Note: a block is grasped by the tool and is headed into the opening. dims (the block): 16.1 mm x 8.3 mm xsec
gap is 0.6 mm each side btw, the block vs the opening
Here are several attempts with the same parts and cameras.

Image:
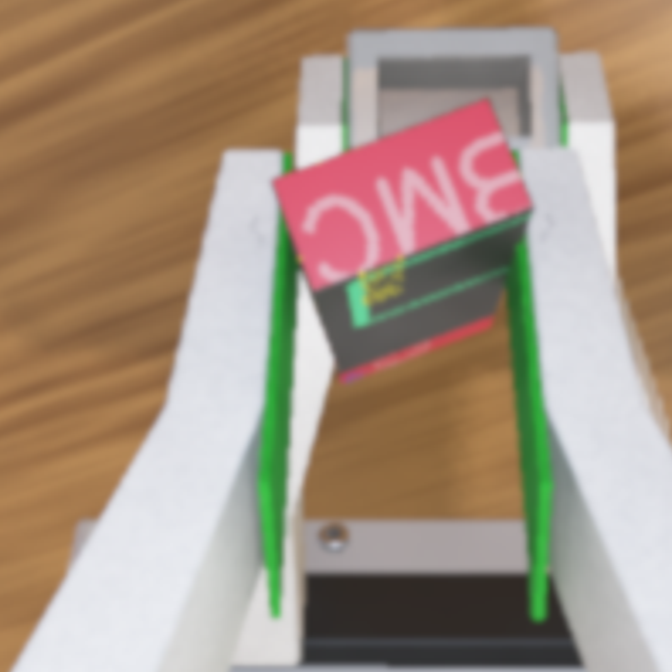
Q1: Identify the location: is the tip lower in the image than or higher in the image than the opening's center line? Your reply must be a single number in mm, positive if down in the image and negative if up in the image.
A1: 25
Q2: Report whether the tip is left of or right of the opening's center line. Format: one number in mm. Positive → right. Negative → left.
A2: -6
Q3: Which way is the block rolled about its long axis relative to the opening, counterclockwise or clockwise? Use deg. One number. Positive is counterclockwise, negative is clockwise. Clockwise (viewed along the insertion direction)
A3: 21
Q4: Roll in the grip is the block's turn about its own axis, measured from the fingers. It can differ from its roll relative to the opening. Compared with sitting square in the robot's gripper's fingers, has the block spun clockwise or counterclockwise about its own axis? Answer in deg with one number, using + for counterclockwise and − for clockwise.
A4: 21
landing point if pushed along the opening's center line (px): (401, 322)
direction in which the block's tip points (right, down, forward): [0.04, 0.29, 0.96]
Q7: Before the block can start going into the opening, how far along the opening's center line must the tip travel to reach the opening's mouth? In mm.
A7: Can't tell exactly from nearly end-on: about 0 to 20 mm. A side view would settle it.

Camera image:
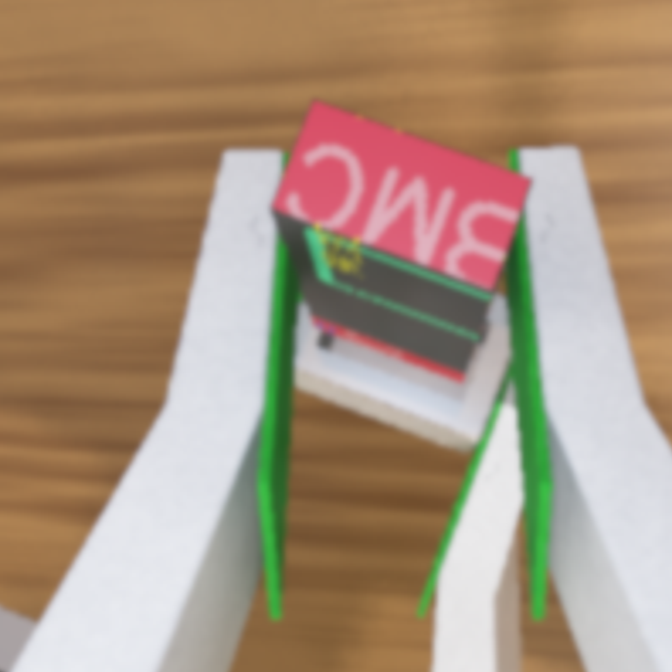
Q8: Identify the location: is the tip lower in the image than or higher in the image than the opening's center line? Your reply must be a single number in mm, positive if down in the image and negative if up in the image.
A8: 0
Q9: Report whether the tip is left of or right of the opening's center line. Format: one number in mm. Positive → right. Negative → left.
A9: 0
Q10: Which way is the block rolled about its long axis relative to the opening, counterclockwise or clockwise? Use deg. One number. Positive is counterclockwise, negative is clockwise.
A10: 0
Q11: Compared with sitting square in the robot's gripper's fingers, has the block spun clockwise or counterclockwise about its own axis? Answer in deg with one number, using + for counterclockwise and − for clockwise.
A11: -21
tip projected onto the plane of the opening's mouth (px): (402, 331)
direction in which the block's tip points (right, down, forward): [0.05, 0.28, 0.96]
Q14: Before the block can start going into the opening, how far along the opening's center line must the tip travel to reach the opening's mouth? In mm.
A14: Can't tell exactly from nearly end-on: about 2 to 21 mm. A side view would settle it.

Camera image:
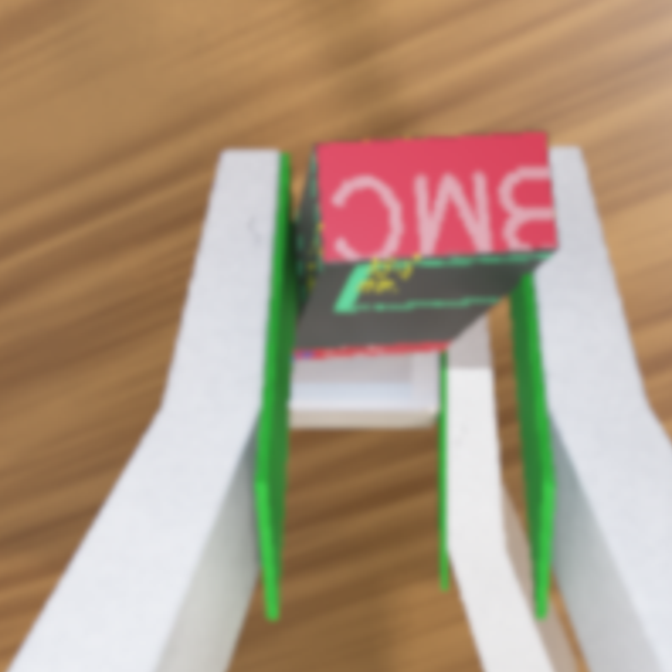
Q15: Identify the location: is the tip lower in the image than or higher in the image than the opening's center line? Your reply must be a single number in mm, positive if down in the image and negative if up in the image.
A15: 0
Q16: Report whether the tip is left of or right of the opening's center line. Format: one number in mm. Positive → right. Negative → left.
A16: 3
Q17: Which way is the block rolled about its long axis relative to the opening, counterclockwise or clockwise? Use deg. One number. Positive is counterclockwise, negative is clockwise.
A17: 4
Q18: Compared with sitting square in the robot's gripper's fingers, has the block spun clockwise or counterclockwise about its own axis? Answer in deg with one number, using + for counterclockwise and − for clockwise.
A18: 4
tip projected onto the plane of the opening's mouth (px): (365, 338)
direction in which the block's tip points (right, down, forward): [-0.06, 0.28, 0.96]
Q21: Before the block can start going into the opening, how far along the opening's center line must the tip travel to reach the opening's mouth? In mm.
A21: Can't tell exactly from nearly end-on: about 9 to 29 mm. A side view would settle it.
